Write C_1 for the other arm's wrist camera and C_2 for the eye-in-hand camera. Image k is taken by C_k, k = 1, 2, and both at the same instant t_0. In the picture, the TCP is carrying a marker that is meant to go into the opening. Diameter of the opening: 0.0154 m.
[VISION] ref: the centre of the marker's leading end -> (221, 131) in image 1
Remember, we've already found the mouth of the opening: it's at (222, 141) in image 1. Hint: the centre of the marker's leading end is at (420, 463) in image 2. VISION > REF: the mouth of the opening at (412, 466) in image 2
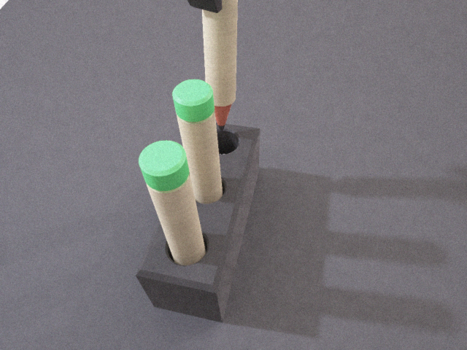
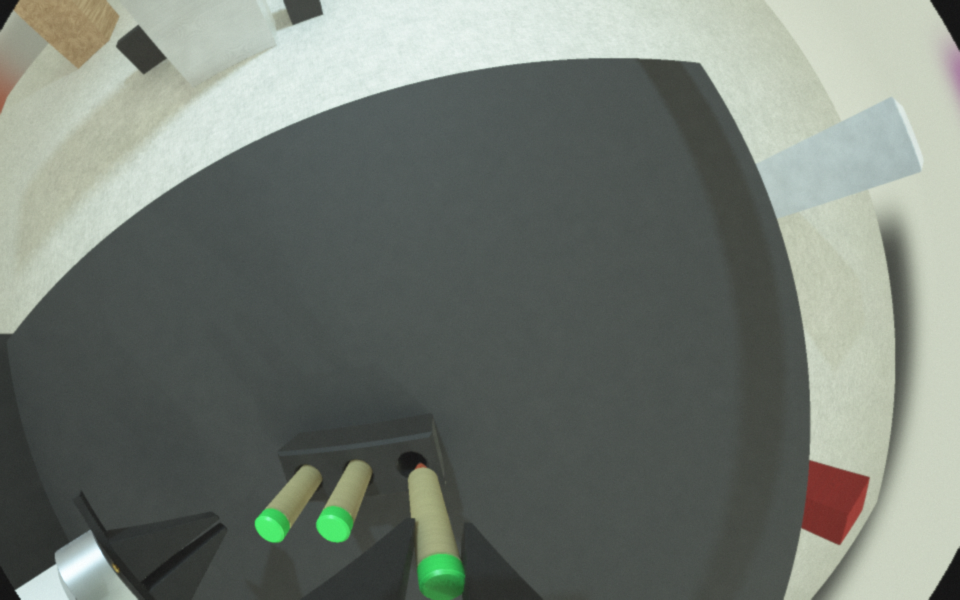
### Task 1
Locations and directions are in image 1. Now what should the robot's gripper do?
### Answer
Swing the marker's tail end 3° left and 4° to the near side, pivoting on its leading end. Shift the marker 5 mm to the near side. Then push it straight in.
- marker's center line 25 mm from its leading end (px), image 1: (220, 86)
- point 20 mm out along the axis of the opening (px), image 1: (220, 109)
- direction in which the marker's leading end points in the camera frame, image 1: [-0.01, 0.68, 0.74]
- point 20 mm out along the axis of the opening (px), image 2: (410, 484)
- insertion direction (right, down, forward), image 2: [-0.13, 0.07, 0.99]
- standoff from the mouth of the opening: 2 mm
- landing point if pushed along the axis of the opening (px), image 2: (420, 461)
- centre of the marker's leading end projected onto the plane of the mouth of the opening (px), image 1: (221, 133)
